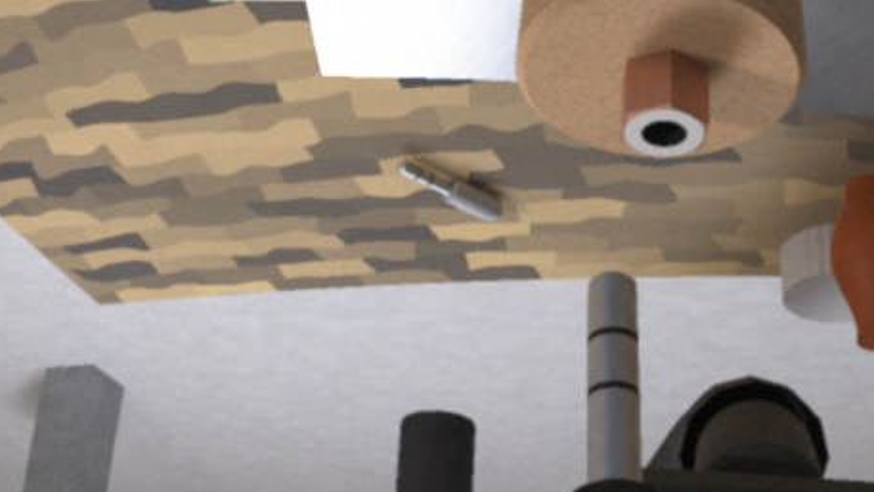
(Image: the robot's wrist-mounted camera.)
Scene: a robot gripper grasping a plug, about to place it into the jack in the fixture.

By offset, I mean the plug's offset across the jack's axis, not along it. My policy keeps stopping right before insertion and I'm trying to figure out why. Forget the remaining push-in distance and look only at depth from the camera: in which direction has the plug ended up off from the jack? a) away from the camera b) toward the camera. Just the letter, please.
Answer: b
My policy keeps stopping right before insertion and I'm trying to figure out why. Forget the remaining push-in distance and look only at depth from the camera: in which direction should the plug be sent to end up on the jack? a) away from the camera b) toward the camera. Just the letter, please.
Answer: a
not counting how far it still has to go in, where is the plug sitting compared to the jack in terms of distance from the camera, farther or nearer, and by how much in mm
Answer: nearer, 10.3 mm
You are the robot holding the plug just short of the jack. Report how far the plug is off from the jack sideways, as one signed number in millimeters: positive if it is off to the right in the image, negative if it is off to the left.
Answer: -6.8 mm
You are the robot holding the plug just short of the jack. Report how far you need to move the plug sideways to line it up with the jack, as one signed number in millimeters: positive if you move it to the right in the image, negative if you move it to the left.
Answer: +6.8 mm
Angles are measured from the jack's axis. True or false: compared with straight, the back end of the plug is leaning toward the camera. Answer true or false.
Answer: true
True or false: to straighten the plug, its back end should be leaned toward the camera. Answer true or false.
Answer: false
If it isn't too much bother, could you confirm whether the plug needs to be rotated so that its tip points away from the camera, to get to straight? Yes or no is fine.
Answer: No
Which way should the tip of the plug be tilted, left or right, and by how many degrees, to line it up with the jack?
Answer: Right, 2 degrees
